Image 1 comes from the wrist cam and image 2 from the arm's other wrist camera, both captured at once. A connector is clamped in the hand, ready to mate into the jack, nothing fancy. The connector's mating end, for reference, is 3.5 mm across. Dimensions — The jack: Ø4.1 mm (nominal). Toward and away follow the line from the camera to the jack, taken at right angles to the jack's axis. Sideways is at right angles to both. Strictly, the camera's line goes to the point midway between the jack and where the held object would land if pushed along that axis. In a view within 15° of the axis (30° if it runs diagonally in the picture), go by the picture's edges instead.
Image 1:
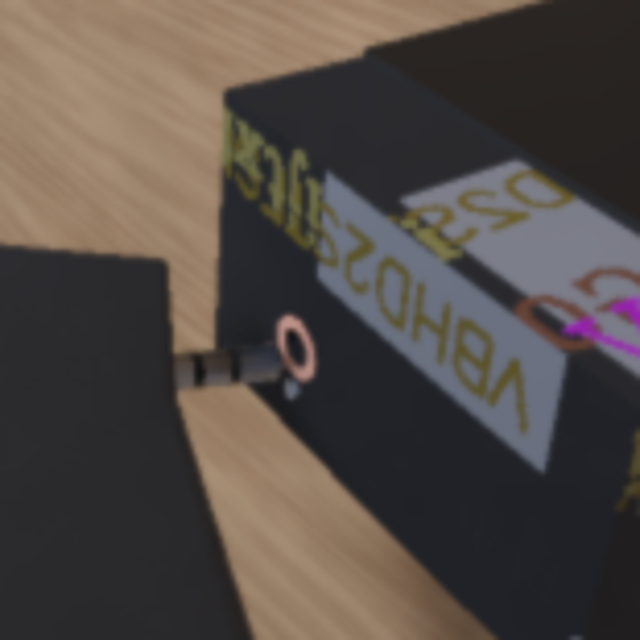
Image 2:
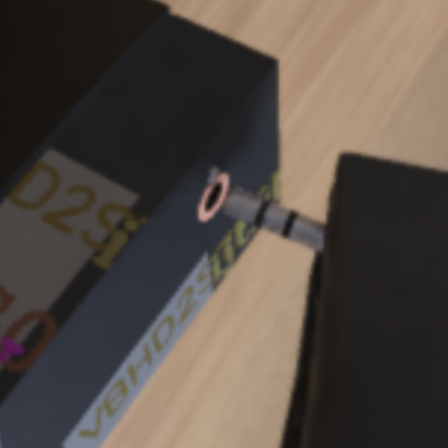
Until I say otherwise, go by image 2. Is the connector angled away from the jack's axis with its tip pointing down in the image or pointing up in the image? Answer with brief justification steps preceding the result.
Tip at (226, 198)
10 mm back along its center line: (304, 230)
If it were straight, that would be at (299, 236)
The difference has a component of 7.6 px up in the image
At about 8.55 px/mm, that's 7.6 / 8.55 = 0.9 mm
Its rear end leans asin(0.9 / 10) = 5° that way, so its tip points down in the image
Answer: Down
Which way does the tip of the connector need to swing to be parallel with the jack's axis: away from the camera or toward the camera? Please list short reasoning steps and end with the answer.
If it were straight, the connector would be seen about 70° from end-on
It's seen about 81° from end-on
Its rear end leans 81 - 70 = 11° away from the camera, so its tip points toward the camera
Answer: Away
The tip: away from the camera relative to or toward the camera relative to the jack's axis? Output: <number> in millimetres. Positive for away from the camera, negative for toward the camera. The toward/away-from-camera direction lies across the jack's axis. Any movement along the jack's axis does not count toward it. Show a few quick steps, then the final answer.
Image 2: tip at (226, 198), jack at (213, 196)
Image 1: tip at (277, 361), jack at (296, 348)
Let g be the gap along the axis, d the offset away from image 2's camera, and s the offset downward in image 2
s ≈ -0.5 mm
In image 2 it looks 1.5 mm out along the axis: 0.94 g + 0.35 d = 1.5
In image 1 it looks 0.6 mm across the axis (down is positive): -0.97 d + 0.25 s = 0.6
Solving: g = 1.9 mm, d = -0.7 mm
Answer: -0.7
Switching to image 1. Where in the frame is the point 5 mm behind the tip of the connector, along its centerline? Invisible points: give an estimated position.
(226, 366)
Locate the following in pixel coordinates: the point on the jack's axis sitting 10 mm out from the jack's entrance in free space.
(200, 378)
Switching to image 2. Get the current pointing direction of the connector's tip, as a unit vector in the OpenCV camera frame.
[-0.92, -0.38, 0.09]
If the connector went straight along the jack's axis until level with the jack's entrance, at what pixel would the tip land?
(213, 191)
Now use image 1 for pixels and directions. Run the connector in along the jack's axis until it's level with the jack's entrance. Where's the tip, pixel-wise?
(295, 355)
